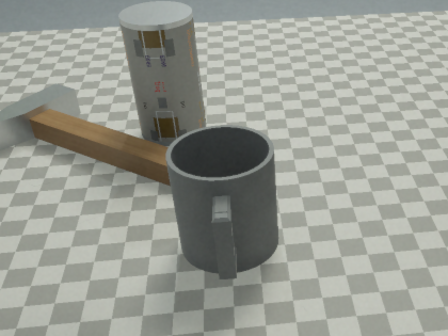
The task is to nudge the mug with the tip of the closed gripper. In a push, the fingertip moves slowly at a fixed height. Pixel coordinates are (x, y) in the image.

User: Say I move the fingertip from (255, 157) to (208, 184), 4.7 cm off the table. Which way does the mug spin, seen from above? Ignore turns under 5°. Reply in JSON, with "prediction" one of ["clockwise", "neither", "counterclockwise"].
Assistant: {"prediction": "counterclockwise"}
